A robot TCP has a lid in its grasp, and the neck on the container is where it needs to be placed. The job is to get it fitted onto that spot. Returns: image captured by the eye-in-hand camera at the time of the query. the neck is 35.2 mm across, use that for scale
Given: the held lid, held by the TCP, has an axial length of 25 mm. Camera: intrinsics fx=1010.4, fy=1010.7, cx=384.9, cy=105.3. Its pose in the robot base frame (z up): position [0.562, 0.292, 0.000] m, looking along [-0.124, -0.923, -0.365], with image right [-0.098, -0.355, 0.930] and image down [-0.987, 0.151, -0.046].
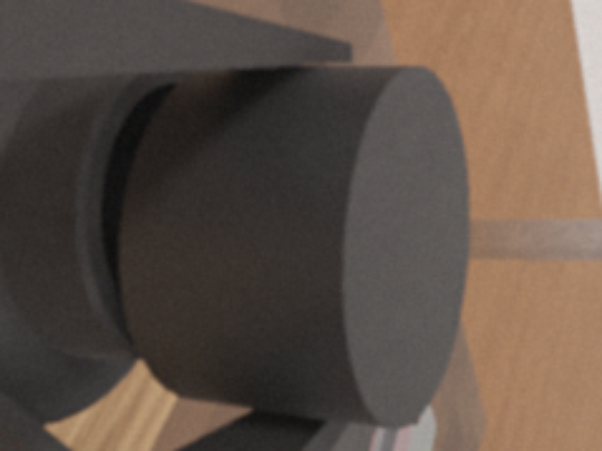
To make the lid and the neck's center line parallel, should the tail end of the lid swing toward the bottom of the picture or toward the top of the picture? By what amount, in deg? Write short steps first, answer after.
Leading end at (219, 230)
20 mm back along its center line: (374, 240)
If it were straight, that would be at (374, 233)
The difference has a component of 7.7 px toward the bottom of the picture
At about 9.06 px/mm, that's 7.7 / 9.06 = 0.8 mm
Its tail end leans asin(0.8 / 20) = 2° that way, so its leading end points toward the top of the picture
So: Up, 2°
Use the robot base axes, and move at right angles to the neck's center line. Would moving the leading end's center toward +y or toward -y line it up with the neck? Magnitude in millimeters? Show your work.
Move toward the bottom of the picture ≈ -2.7 mm, along [-0.97, 0.26, -0.02]
Move away from the viewer ≈ -4.1 mm, along [-0.26, -0.97, 0.01]
y: -2.7 × 0.26 + -4.1 × -0.97 = 3.3 mm
So: +y, 3.3 mm
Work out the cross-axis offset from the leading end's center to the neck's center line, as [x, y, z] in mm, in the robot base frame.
[3.6, 3.2, 0.0]
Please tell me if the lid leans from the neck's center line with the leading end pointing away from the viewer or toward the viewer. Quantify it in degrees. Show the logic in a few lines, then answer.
If it were straight, the lid would be seen about 59° from end-on
It's seen about 59° from end-on
Its tail end leans 59 - 59 = 0°
So: 0°
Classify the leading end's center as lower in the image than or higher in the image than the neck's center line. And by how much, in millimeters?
Lower, 2.7 mm
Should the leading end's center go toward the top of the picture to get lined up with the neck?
Yes
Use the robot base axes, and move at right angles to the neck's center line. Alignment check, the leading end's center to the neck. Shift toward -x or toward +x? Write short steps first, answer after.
Move toward the bottom of the picture ≈ -2.7 mm, along [-0.97, 0.26, -0.02]
Move away from the viewer ≈ -4.1 mm, along [-0.26, -0.97, 0.01]
x: -2.7 × -0.97 + -4.1 × -0.26 = 3.7 mm
So: +x
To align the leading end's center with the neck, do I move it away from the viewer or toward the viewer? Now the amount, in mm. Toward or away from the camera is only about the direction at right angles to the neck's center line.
Toward, 4.1 mm
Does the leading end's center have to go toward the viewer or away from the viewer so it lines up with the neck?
Toward
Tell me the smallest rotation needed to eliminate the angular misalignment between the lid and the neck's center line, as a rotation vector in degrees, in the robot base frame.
[0, 2, 0]
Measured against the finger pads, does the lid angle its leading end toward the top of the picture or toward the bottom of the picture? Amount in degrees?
Up, 2°
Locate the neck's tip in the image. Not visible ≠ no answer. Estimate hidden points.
(179, 206)
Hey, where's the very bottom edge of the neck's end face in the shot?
(174, 354)
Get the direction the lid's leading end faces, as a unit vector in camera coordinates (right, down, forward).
[-0.93, -0.01, 0.38]
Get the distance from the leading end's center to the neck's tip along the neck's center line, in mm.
3.0 mm
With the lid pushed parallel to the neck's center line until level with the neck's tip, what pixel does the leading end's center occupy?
(198, 229)
